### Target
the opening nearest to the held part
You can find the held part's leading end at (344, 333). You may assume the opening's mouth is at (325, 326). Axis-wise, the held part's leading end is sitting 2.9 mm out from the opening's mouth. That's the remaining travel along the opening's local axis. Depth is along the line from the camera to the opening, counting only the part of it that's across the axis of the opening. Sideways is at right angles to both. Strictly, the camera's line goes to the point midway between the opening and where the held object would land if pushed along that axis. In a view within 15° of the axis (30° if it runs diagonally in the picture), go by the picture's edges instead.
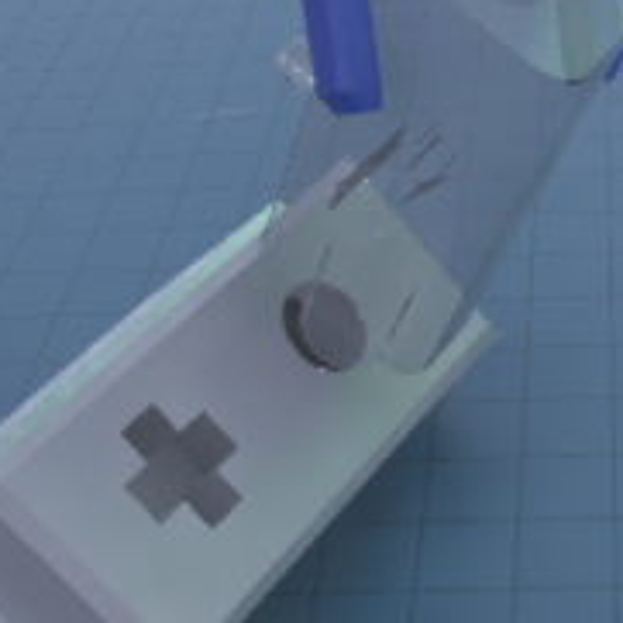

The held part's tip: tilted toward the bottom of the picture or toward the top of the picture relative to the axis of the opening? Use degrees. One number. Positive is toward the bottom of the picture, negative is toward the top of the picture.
18

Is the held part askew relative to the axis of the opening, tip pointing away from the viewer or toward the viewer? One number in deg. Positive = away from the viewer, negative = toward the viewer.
3

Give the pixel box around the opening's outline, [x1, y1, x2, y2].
[284, 282, 365, 370]

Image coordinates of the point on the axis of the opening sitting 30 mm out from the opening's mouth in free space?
(466, 213)

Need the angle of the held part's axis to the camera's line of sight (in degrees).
40

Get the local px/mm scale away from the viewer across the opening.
6.3

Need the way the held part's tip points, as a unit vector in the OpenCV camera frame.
[-0.36, 0.43, 0.82]

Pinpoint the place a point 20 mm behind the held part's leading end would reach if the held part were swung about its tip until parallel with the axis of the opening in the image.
(436, 261)

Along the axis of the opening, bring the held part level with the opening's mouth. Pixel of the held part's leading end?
(332, 342)
